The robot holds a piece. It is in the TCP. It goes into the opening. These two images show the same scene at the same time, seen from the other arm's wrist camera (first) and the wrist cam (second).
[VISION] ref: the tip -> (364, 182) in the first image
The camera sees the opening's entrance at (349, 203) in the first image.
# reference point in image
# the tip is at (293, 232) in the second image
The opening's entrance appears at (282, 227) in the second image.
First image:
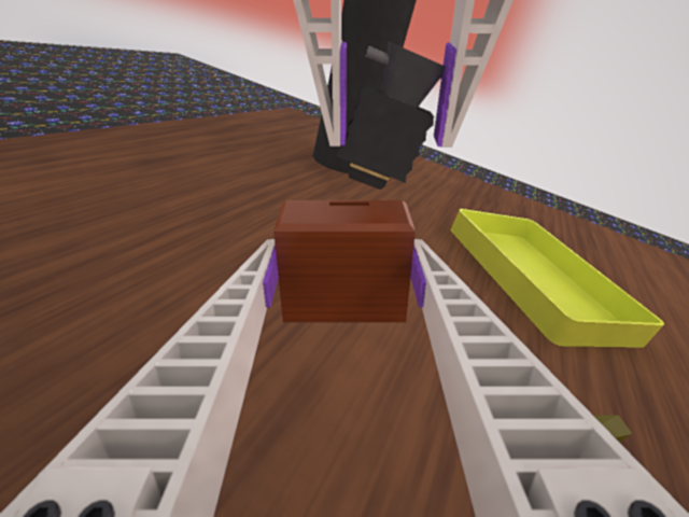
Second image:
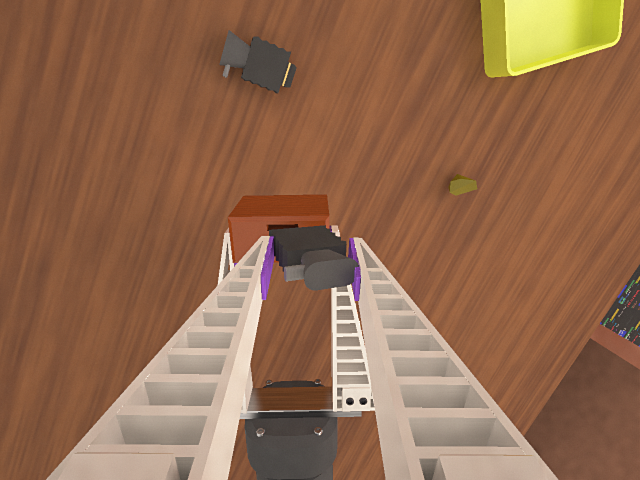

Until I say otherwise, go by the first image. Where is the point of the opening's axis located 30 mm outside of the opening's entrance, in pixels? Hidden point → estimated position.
(349, 124)
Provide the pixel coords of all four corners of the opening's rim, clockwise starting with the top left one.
(329, 202), (368, 202), (369, 205), (329, 205)
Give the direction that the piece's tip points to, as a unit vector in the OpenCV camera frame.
[-0.35, 0.81, 0.48]
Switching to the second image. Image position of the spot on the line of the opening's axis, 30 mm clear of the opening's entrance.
(276, 252)
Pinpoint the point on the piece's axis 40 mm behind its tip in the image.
(325, 267)
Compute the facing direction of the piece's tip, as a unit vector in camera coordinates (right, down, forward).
[-0.36, -0.33, 0.87]
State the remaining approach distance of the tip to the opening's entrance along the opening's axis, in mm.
8.4 mm
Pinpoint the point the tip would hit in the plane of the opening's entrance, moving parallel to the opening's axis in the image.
(294, 226)
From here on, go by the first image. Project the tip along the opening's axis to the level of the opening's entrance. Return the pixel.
(364, 203)
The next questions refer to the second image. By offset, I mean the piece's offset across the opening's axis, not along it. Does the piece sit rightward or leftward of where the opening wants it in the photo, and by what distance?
Rightward, 5.5 mm
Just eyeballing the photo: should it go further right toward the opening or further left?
It should go further left.
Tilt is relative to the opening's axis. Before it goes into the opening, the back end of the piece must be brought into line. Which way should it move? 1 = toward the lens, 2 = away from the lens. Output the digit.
2
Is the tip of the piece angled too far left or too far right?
Too far left
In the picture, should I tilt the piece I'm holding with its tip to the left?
No
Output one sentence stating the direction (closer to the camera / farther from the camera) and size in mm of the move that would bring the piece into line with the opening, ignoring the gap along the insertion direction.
Move it 1.6 mm farther from the camera.
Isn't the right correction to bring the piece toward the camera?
No
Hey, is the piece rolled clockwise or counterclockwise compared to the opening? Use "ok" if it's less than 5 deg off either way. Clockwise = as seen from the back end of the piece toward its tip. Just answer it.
ok
